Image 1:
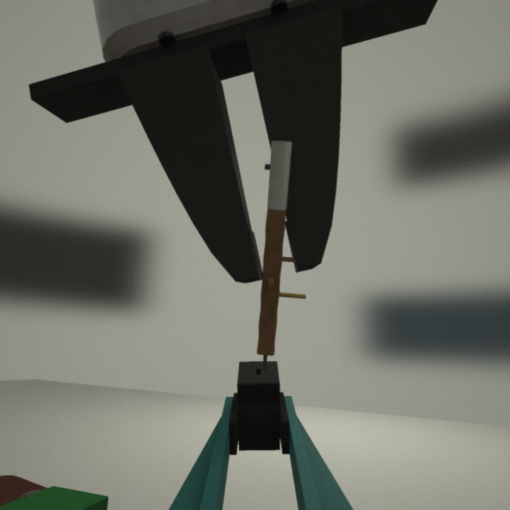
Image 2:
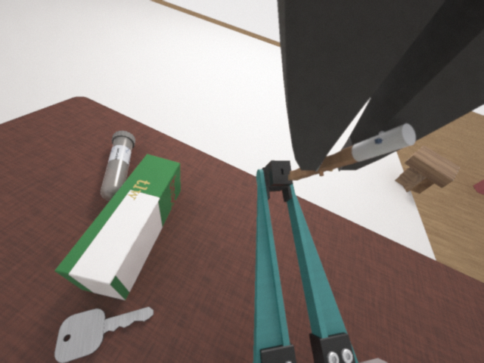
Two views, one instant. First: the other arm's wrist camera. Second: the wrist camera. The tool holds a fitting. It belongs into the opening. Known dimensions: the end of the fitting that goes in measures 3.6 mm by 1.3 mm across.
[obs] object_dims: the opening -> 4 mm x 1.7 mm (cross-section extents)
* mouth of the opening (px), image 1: (258,371)
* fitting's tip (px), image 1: (264,366)
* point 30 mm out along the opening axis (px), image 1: (257,285)
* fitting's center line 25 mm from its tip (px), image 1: (270,294)
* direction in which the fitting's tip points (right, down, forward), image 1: [-0.06, 0.96, 0.26]
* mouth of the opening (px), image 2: (282,171)
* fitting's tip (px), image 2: (289,177)
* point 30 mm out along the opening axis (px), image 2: (305,153)
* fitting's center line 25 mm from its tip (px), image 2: (314,168)
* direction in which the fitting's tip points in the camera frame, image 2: [-0.30, 0.18, 0.94]
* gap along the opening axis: 4.2 mm
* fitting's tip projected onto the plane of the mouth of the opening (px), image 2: (286,179)
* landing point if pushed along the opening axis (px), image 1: (264,379)
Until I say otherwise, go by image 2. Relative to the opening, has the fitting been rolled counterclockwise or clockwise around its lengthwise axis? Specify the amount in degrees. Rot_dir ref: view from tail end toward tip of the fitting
Can't tell exactly from this view: somewhere between 31° clockwise and 14° counterclockwise. I'd look again from closer, or from another side.
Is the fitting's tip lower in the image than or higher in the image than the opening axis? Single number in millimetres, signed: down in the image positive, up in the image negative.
5.2
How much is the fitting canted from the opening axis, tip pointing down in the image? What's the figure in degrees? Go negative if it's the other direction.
-5
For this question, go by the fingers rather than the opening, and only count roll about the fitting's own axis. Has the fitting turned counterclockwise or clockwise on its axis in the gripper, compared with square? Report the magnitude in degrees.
Can't tell exactly from this view: probably between 39° clockwise and 5° counterclockwise. I'd look again from closer, or from another side.
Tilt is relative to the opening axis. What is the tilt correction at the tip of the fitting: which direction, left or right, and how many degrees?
Right, 5°
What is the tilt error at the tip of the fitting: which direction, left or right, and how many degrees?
Left, 5°
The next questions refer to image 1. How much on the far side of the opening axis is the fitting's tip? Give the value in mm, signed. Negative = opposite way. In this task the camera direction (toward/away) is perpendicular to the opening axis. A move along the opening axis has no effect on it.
-5.4
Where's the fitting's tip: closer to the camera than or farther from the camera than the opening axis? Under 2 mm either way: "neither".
closer
